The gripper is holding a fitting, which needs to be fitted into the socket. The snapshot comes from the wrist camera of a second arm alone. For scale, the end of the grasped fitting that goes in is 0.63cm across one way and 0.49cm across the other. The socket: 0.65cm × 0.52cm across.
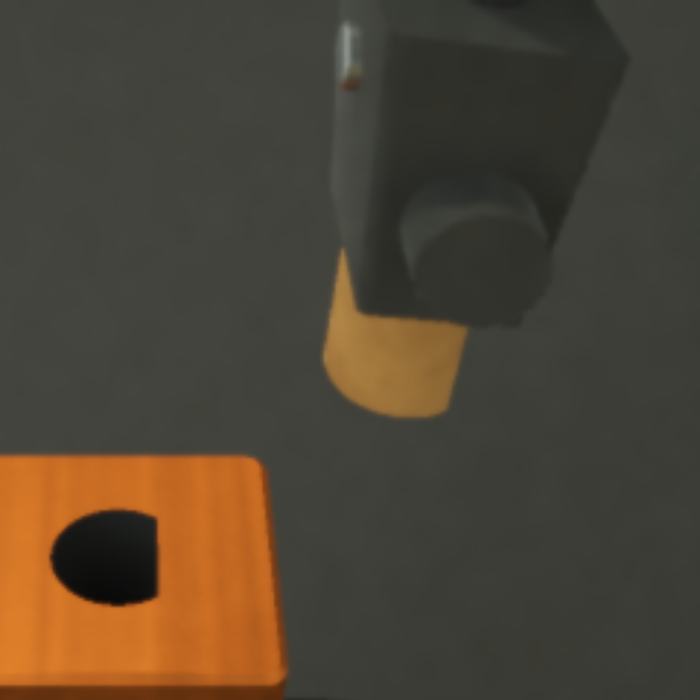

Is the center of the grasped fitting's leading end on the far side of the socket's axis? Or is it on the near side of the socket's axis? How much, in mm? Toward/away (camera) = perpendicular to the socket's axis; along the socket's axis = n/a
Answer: Far side, 1.5 mm
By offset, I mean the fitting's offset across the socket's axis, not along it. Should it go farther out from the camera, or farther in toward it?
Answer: Farther in toward the camera, 1.5 mm.
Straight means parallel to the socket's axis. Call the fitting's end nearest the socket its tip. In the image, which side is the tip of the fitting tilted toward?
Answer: Left
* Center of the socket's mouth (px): (118, 556)
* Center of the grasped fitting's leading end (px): (395, 372)
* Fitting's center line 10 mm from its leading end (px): (438, 174)
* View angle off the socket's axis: 44°
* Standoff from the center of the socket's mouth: 11.5 mm
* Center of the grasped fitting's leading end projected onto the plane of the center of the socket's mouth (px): (361, 558)
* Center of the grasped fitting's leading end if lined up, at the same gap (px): (118, 366)
